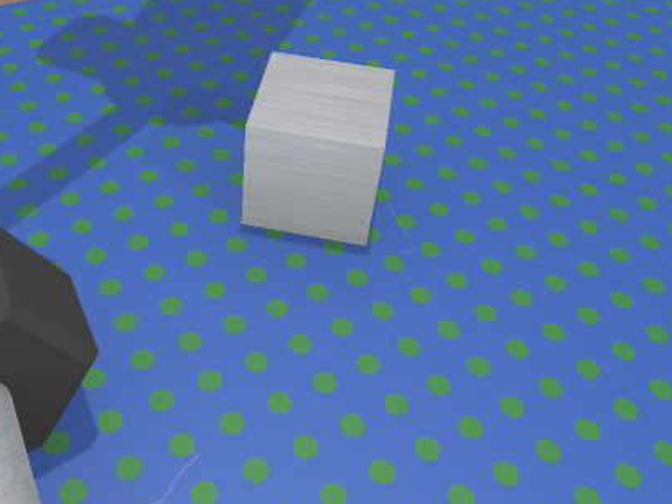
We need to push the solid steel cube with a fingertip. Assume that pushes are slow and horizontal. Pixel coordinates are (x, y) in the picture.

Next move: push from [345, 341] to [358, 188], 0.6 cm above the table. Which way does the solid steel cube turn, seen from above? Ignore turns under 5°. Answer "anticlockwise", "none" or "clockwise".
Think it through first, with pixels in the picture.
In the picture, it goes mostly up.
The center of mass is at [318, 147]. Projected to the push's height, it's at [313, 181].
The push's line passes right of the center of mass.
Pushing up, right of the center of mass, turns it counterclockwise.
Answer: anticlockwise
